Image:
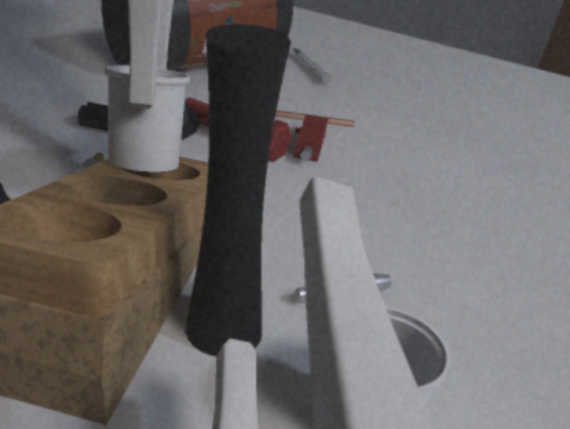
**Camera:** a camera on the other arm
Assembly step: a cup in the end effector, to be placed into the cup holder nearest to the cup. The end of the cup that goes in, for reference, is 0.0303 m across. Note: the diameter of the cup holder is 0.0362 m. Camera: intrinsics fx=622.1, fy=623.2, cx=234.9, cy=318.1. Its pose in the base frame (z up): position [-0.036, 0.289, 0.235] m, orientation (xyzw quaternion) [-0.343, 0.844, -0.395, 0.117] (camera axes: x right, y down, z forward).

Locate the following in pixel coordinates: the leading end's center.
(143, 162)

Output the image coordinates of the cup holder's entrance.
(159, 168)

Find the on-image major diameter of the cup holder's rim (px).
83

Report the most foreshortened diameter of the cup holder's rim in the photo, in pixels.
20

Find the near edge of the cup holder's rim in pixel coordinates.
(159, 179)

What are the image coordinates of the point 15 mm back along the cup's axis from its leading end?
(145, 127)

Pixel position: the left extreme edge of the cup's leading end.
(108, 159)

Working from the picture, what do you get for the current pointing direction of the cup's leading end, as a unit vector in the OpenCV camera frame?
[-0.11, 0.89, 0.45]

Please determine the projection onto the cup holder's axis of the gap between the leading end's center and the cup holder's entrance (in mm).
1.5

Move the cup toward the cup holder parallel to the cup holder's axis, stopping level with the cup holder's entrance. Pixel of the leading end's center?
(143, 165)

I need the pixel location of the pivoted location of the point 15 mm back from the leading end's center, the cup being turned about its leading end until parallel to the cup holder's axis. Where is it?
(146, 127)

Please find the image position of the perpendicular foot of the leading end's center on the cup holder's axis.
(159, 165)

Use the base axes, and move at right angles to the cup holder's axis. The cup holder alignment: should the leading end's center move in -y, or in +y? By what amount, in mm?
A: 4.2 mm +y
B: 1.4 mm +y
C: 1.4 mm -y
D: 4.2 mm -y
D

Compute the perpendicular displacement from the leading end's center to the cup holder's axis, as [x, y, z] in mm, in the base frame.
[-5.7, -4.2, -0.3]

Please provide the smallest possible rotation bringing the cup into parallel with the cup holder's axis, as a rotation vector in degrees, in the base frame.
[1, -1, 0]

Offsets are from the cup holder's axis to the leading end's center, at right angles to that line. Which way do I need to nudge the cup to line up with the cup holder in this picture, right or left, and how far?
Right, 7.0 mm

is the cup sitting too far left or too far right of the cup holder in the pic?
too far left

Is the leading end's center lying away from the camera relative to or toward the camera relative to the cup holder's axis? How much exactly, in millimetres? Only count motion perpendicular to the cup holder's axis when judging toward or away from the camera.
Unclear from this view: somewhere between 2.0 mm toward and 9.0 mm away. I'd look again from closer, or from another side.

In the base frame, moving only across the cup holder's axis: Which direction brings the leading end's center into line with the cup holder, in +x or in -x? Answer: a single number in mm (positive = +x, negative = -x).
-5.7
